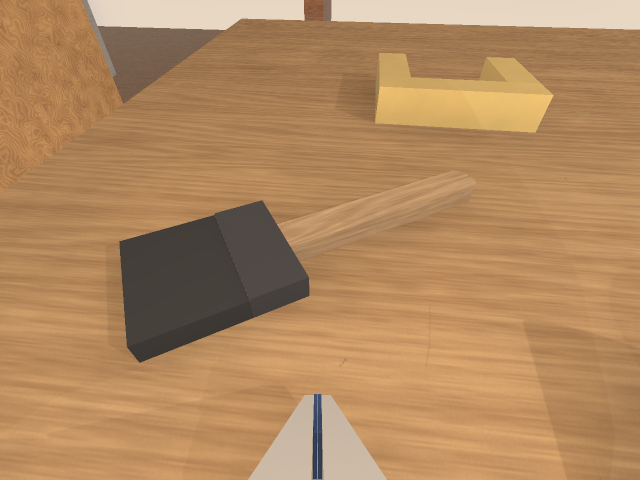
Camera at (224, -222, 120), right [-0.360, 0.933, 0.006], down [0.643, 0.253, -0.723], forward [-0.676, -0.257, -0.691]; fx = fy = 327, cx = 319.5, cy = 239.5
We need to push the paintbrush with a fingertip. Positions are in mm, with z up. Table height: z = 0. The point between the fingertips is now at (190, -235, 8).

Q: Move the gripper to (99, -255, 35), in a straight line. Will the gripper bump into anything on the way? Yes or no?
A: No
